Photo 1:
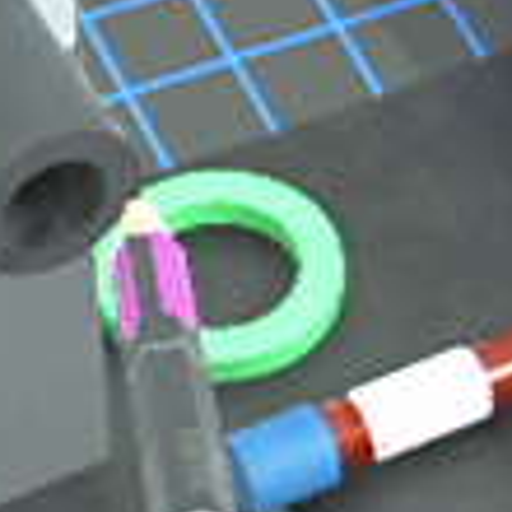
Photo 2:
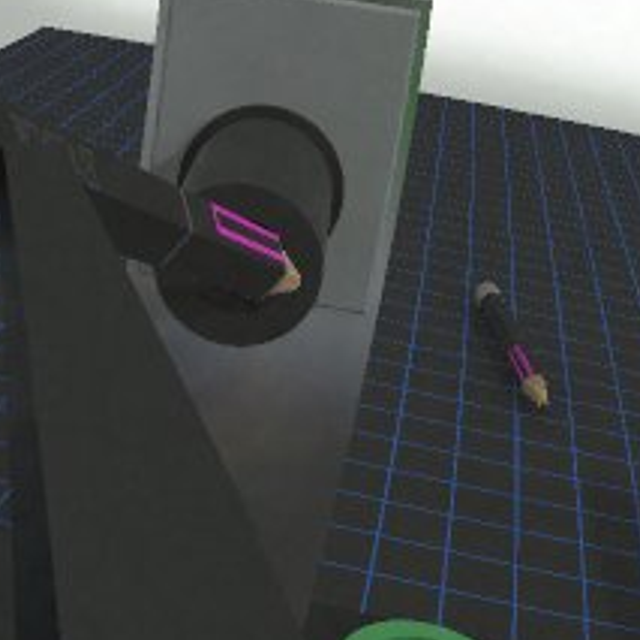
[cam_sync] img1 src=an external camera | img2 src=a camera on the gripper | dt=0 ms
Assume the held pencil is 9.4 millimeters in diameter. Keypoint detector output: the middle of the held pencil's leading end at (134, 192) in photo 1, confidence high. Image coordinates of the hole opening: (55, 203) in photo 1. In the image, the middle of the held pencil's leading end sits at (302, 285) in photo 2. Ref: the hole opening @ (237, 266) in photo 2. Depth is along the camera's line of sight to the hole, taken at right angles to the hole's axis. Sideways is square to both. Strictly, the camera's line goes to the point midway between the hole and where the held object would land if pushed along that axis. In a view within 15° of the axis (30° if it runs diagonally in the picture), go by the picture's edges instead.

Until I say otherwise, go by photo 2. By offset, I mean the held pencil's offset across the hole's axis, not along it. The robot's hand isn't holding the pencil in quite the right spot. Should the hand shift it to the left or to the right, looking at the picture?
It should shift it to the left.
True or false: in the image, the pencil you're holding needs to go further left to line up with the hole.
True
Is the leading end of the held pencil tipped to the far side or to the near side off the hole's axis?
Far side
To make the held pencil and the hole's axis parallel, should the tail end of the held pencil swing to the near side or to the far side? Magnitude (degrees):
Far side, 24°
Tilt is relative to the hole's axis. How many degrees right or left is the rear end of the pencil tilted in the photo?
21° left.
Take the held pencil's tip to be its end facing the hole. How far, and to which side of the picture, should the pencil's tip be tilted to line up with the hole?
21° to the left
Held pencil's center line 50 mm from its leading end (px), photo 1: (167, 374)
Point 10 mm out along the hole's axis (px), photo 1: (91, 256)
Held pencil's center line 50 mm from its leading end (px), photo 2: (154, 223)
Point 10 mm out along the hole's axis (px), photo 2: (230, 291)
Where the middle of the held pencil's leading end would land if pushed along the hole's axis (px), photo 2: (303, 276)
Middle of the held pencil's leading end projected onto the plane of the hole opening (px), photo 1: (122, 175)
